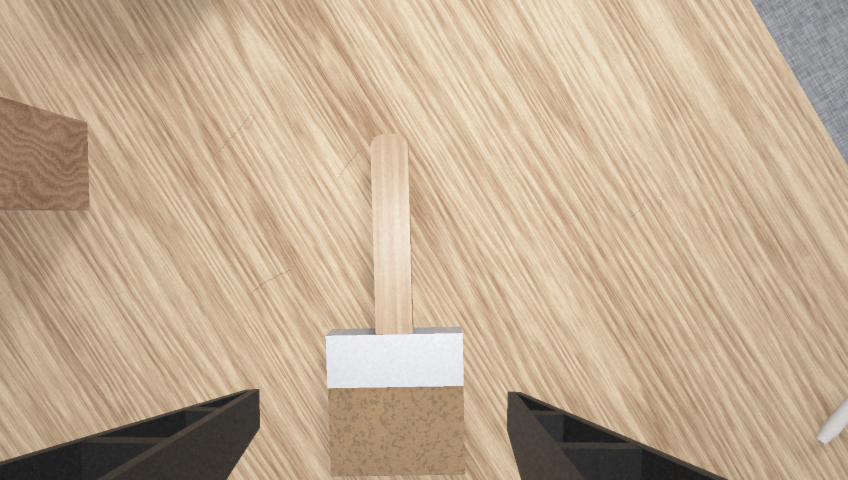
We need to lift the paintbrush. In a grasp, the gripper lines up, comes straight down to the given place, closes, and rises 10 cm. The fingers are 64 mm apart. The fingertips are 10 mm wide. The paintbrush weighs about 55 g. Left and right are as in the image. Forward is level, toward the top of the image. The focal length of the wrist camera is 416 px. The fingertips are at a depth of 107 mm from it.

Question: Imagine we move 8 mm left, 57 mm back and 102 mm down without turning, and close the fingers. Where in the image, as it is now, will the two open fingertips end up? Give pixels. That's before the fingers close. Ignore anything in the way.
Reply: (327, 430) and (453, 431)

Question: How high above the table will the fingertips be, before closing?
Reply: 6 mm

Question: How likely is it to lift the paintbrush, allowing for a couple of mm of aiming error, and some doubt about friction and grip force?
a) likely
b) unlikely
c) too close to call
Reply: b
